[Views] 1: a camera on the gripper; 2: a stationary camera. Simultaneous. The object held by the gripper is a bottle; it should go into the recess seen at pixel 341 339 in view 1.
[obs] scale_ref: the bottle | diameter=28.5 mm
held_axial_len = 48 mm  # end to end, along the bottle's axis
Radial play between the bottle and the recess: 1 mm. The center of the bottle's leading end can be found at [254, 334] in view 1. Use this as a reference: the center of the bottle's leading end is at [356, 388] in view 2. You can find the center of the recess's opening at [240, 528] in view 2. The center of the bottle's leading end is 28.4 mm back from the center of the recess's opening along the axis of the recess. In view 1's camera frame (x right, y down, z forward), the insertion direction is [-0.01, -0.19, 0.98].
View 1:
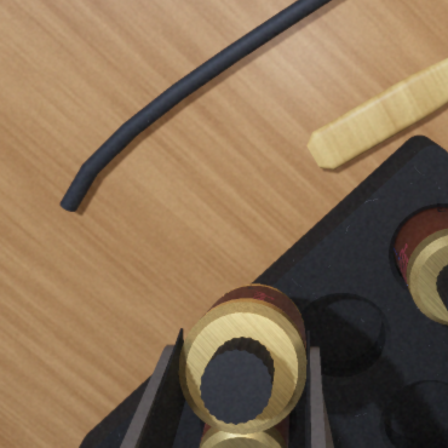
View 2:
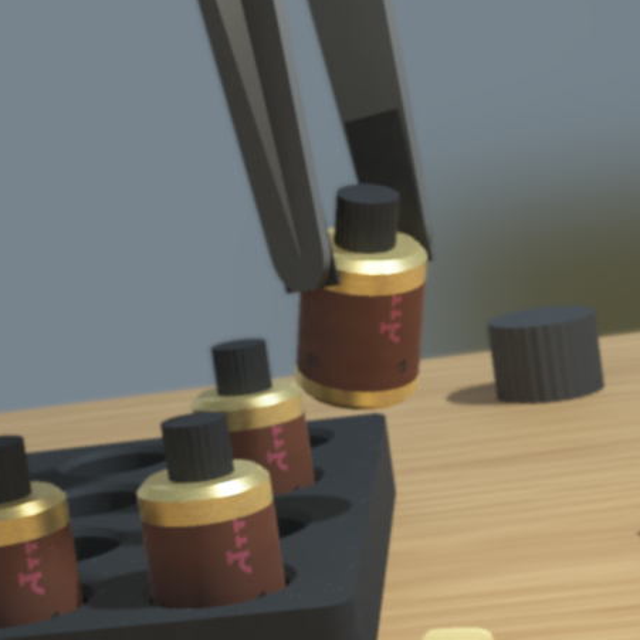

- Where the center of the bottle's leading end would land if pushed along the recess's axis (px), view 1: [262, 291]
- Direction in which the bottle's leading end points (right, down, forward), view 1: [-0.02, 0.10, 0.99]
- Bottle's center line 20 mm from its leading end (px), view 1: [248, 351]
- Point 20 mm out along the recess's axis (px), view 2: [227, 445]

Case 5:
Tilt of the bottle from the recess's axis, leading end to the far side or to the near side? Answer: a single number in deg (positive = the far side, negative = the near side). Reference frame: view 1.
+17

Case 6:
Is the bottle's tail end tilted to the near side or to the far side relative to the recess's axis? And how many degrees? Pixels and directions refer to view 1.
Near side, 17 degrees
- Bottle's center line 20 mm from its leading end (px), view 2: [360, 309]
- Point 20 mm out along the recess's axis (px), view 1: [345, 373]

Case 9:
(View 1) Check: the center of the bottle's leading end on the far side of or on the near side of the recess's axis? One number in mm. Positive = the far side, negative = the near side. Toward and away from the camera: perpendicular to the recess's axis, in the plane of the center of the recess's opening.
-17.2

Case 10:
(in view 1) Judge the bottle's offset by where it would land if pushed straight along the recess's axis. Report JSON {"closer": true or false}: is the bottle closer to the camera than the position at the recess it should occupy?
{"closer": true}
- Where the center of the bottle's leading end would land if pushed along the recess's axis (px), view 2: [372, 506]

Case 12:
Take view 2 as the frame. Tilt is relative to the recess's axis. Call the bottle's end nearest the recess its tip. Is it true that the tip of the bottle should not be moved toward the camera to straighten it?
No

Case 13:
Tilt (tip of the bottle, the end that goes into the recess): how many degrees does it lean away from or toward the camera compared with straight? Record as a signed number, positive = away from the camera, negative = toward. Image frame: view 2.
13°
